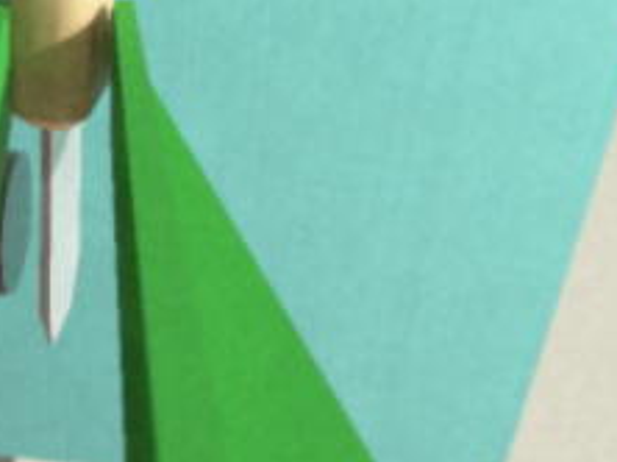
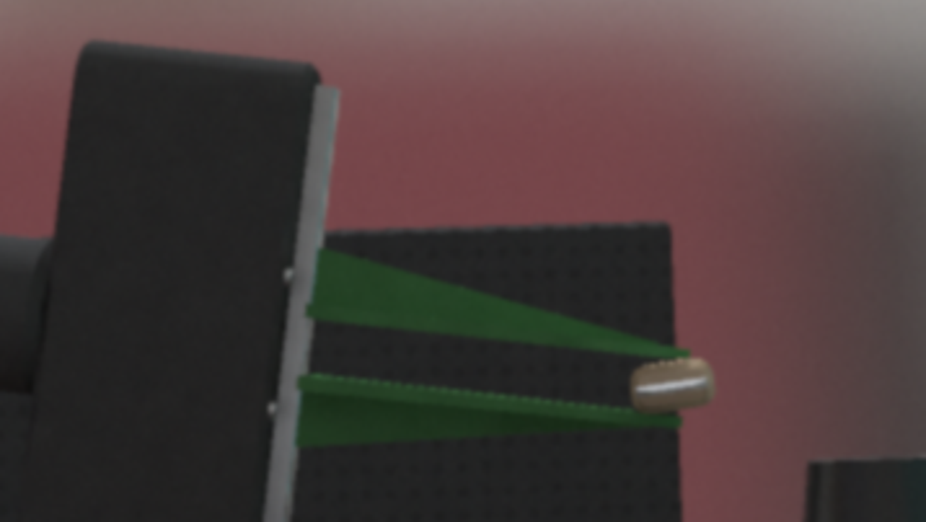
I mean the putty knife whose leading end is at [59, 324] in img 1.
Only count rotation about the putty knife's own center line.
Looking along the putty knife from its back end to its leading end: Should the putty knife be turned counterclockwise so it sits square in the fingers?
yes
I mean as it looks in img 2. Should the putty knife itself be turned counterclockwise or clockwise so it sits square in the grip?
clockwise
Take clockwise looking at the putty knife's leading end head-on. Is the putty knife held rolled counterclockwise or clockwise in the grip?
counterclockwise
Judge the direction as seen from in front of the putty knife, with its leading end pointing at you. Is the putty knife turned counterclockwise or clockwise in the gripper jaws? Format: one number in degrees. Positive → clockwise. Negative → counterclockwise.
-14.4
